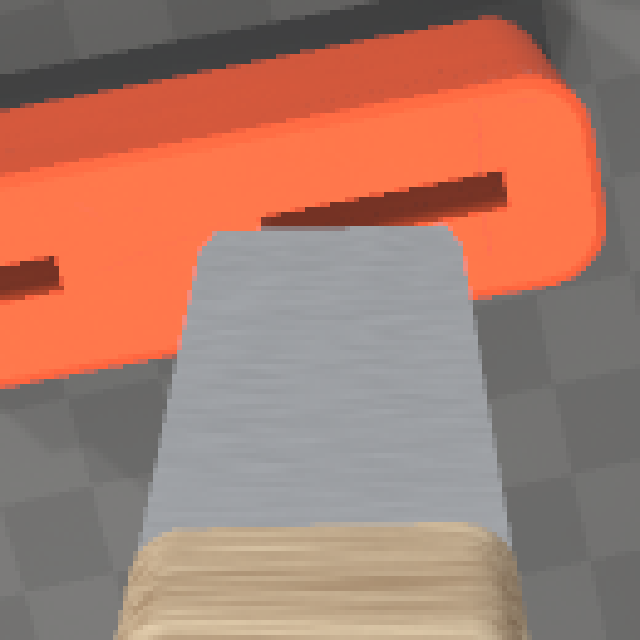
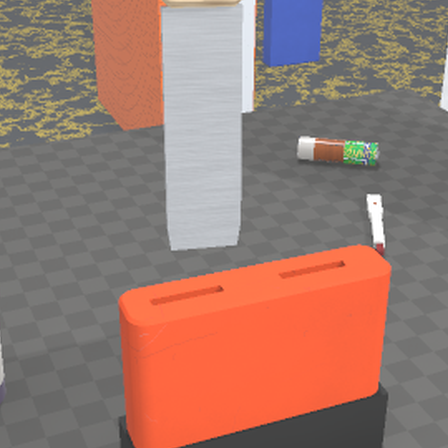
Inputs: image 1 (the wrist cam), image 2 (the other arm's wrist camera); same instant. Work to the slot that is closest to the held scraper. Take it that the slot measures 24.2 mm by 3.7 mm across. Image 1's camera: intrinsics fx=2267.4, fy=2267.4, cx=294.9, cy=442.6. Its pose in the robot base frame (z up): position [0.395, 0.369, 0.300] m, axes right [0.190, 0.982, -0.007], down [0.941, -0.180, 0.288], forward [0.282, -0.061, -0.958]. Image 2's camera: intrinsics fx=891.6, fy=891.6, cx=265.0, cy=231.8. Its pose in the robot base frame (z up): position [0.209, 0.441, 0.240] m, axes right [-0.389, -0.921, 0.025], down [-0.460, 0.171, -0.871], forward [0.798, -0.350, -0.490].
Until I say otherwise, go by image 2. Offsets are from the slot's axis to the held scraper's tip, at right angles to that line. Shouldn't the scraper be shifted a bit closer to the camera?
No
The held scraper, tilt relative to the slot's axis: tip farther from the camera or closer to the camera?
Closer
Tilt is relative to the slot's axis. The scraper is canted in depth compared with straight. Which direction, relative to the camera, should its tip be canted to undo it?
Away from the camera
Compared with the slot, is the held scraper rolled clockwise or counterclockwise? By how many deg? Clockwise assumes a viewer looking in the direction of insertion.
Clockwise, 9°
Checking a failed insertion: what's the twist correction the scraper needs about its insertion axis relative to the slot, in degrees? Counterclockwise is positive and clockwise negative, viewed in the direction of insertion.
9°
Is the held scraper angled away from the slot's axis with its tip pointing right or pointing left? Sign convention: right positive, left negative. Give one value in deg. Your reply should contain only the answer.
0
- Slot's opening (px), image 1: (384, 212)
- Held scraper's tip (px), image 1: (330, 234)
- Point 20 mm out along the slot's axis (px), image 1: (391, 254)
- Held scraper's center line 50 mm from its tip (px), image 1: (326, 439)
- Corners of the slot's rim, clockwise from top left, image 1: (259, 216), (503, 170), (509, 207), (266, 253)
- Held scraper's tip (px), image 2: (204, 247)
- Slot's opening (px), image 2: (187, 295)
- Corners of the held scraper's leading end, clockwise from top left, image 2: (170, 249), (236, 243), (236, 244), (171, 250)
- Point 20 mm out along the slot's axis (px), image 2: (186, 241)
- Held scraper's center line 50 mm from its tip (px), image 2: (202, 89)
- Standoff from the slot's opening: 18.3 mm
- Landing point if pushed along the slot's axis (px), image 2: (204, 296)
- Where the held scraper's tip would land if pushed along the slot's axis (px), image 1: (329, 196)
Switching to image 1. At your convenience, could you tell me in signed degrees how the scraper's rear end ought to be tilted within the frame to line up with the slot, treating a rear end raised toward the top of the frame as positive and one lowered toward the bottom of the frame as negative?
+5°
